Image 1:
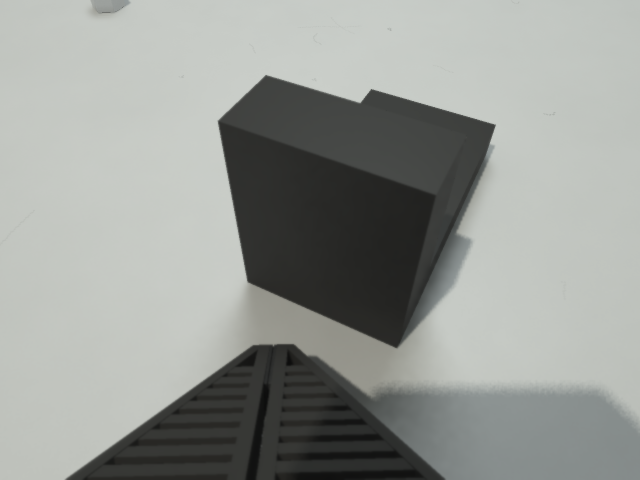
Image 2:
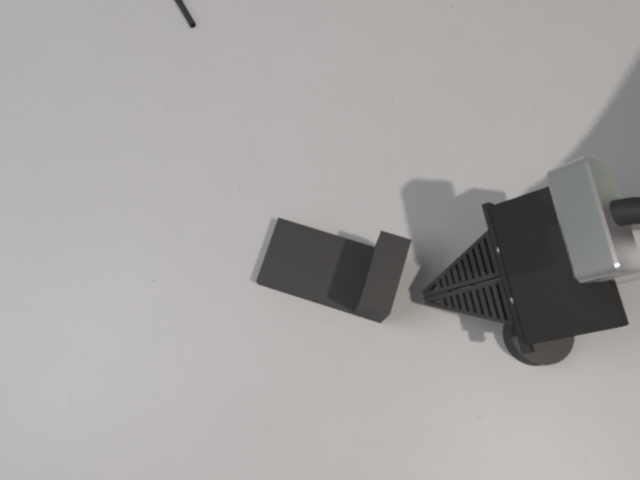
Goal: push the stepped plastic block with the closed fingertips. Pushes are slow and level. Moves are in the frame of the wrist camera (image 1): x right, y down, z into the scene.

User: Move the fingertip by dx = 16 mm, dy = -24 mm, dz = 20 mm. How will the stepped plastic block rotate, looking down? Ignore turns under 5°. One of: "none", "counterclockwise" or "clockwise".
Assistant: none
